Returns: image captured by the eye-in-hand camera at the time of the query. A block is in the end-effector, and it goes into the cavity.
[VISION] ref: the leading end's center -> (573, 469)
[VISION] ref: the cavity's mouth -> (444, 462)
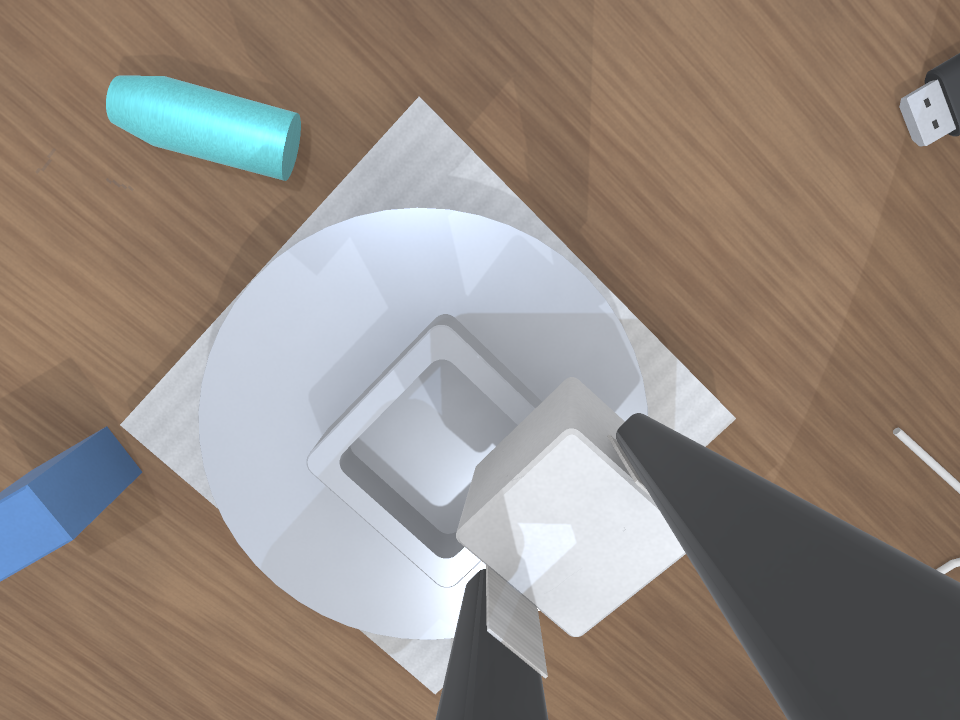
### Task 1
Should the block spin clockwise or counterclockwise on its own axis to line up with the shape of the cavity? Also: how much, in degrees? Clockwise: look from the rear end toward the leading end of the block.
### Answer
2° clockwise

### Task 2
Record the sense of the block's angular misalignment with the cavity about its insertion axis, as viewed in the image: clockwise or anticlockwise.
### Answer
anticlockwise

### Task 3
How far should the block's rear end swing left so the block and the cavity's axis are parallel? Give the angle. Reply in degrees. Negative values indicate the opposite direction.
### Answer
-8

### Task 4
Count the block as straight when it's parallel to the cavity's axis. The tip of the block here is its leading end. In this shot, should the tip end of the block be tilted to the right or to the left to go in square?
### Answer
It should be tilted to the left.

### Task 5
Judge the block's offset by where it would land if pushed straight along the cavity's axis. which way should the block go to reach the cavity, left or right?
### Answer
left

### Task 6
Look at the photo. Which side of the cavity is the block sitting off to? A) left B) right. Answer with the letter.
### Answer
B

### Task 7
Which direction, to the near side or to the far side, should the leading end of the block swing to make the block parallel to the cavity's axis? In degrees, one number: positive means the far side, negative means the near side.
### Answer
6

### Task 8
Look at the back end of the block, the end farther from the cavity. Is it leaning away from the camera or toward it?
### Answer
Away

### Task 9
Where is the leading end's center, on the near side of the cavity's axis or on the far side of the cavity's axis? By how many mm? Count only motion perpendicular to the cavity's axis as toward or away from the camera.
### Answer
4 mm to the far side
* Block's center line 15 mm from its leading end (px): (573, 504)
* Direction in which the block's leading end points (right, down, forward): [0.13, -0.31, 0.94]
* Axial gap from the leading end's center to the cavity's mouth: 3 mm
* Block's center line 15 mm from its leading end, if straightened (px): (583, 496)
